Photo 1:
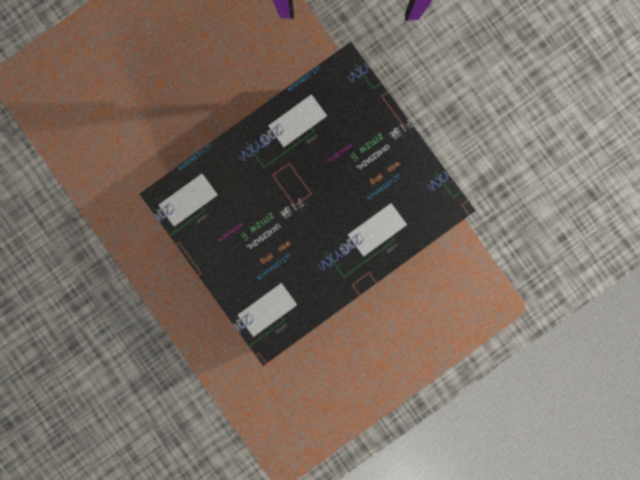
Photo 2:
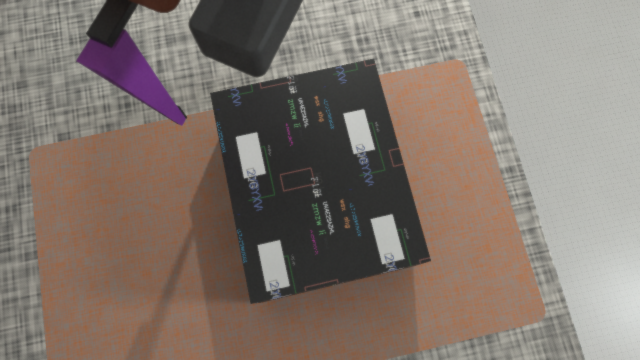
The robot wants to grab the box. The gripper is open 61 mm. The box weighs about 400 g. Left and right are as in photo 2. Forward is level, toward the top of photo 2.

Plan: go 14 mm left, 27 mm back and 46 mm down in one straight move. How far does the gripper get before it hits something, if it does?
About 44 mm
